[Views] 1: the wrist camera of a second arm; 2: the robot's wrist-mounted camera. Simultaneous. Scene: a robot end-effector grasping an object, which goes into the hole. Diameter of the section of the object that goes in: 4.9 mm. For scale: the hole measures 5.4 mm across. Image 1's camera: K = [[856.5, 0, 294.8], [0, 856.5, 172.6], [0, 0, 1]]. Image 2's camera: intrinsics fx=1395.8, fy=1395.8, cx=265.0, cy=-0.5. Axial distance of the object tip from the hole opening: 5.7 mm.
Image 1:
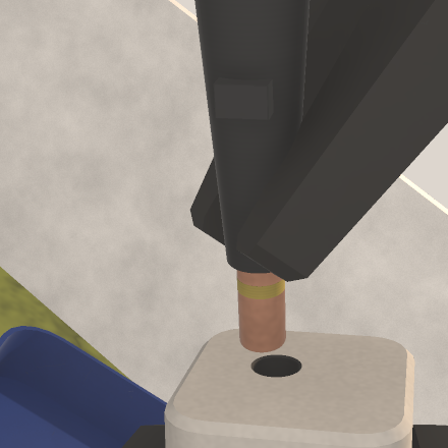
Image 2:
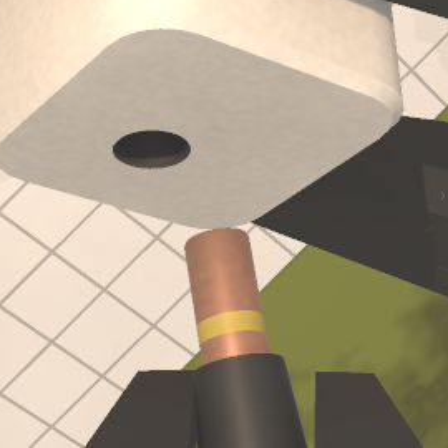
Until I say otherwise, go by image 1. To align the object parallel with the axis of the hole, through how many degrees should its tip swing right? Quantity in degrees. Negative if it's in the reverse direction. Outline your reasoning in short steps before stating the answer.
Tip at (262, 340)
30 mm back along its center line: (254, 62)
If it were straight, that would be at (262, 53)
The difference has a component of 7.3 px left
At about 10.53 px/mm, that's 7.3 / 10.53 = 0.7 mm
Its tail end leans asin(0.7 / 30) = 1° that way, so its tip points right
Final answer: -1
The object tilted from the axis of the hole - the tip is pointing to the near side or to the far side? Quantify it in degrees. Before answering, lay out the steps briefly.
If it were straight, the object would be seen about 66° from end-on
It's seen about 57° from end-on
Its tail end leans 66 - 57 = 9° to the near side, so its tip points to the far side
Final answer: 9° to the far side
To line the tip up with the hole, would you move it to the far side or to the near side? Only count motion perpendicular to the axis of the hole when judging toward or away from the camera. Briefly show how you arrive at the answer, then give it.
Image 1: tip at (262, 340), hole at (276, 365)
Image 2: tip at (216, 240), hole at (151, 150)
Let g be the gap along the axis, d the offset away from image 1's camera, and s the offset to the right in image 1
s ≈ -1.5 mm
In image 1 it looks 2.6 mm out along the axis: 0.9 g + 0.43 d = 2.6
In image 2 it looks 4.8 mm across the axis (right is positive): -0.92 d + 0.38 s = 4.8
Solving: g = 5.7 mm, d = -5.8 mm
Final answer: far side
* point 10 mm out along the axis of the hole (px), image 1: (276, 282)
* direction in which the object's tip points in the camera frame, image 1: [0.01, 0.93, 0.37]
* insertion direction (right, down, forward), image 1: [-0.01, 0.98, 0.22]
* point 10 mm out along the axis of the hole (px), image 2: (151, 274)
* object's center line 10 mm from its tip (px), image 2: (238, 372)
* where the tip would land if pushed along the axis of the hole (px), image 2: (214, 172)
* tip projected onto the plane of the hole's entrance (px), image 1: (262, 389)
